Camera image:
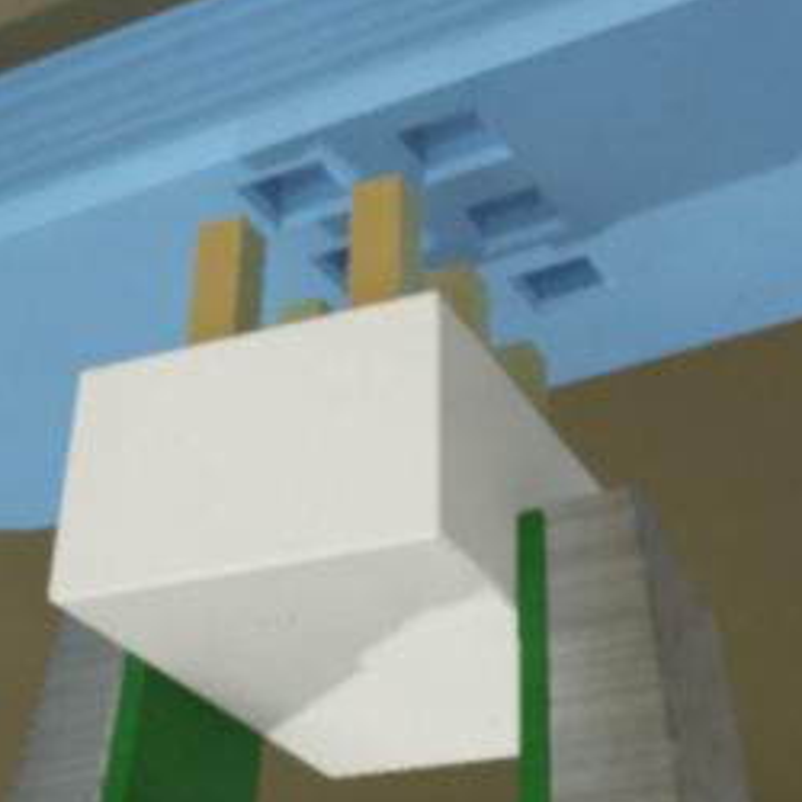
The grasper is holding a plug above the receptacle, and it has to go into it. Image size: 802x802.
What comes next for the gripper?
Tilt the plug's back end 6° right and 3° away from the camera, pivoting on its leading end. Shift the plug 4.8 mm right and 3.2 mm away from the camera. Then slide it straight in.
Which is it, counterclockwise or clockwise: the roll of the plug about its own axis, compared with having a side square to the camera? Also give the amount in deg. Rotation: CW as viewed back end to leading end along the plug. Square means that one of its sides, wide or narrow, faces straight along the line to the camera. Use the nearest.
Counterclockwise, 26°
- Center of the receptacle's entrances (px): (439, 243)
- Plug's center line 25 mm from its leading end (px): (376, 628)
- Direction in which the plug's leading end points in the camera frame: [0.03, -0.78, 0.63]
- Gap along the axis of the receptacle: 5.8 mm
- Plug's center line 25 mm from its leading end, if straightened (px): (417, 633)
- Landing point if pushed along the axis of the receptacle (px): (374, 229)
